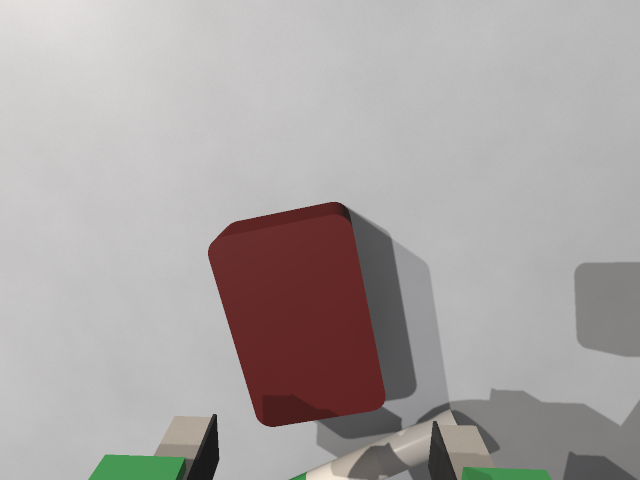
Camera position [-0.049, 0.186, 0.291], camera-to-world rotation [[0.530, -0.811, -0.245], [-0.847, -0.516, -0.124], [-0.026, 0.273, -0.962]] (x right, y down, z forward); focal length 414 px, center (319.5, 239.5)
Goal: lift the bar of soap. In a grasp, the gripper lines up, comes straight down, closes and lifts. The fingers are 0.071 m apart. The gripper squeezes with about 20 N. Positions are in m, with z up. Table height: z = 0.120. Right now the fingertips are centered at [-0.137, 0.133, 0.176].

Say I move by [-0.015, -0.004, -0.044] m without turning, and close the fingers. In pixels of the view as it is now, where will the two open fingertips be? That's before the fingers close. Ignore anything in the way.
[235, 392] and [394, 397]

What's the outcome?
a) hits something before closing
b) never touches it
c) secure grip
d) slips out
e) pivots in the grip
c

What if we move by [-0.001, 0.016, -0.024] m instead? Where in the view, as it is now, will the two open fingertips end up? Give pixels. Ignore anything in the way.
[196, 375] and [380, 380]

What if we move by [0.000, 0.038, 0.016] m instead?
[87, 416] and [333, 424]

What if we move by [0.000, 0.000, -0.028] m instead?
[236, 386] and [414, 391]

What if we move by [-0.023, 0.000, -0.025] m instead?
[208, 430] and [382, 436]
